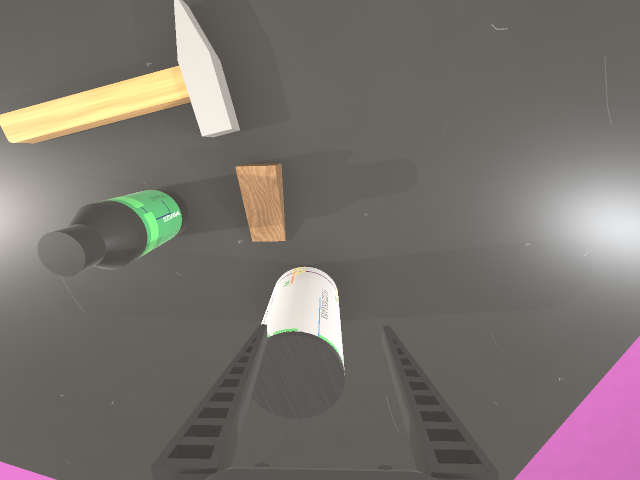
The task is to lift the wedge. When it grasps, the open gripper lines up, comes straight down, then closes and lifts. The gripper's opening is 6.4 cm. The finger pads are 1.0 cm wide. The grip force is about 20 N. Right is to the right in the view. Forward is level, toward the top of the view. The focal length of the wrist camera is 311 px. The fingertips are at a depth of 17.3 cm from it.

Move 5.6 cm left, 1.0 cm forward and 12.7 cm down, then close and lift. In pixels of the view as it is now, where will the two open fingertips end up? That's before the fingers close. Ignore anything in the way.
(232, 245) and (300, 245)

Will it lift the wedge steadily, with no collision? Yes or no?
No

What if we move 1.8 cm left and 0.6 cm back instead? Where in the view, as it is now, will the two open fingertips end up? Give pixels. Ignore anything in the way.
(236, 341) and (349, 342)

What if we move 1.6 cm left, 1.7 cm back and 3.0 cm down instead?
(252, 328) and (348, 329)

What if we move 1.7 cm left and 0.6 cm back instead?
(237, 341) and (350, 342)

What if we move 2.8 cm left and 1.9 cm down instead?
(228, 313) and (331, 314)

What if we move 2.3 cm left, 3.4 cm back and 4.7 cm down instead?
(249, 335) and (336, 337)

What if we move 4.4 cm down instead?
(278, 295) and (370, 296)

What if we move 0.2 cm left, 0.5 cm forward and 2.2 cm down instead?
(270, 304) and (374, 306)

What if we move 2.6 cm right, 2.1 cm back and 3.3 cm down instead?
(316, 331) and (411, 333)
